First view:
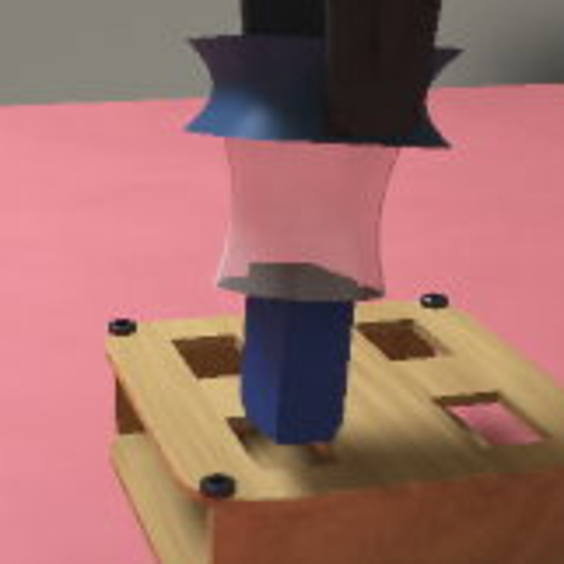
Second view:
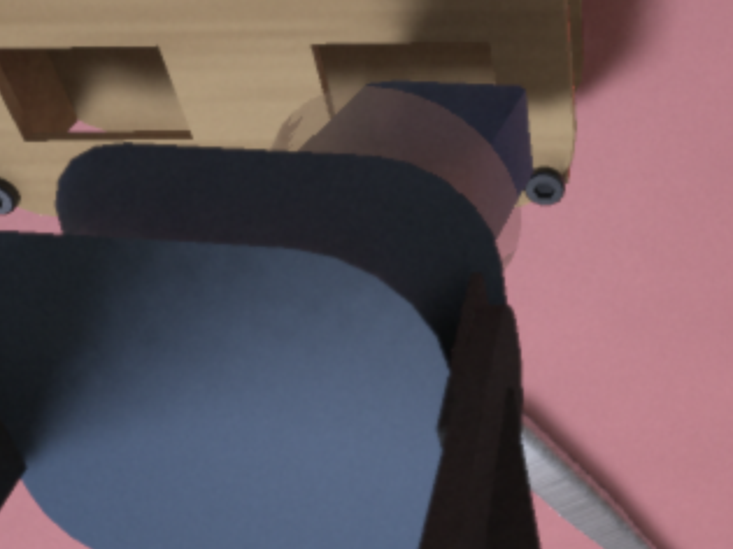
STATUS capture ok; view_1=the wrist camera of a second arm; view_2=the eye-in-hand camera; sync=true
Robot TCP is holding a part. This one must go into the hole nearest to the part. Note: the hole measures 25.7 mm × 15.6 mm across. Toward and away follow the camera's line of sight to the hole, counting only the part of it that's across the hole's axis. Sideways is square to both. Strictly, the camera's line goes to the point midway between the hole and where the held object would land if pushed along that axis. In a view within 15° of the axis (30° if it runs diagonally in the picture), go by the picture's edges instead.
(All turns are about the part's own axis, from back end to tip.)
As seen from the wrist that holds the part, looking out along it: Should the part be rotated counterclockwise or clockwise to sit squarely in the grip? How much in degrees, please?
0°
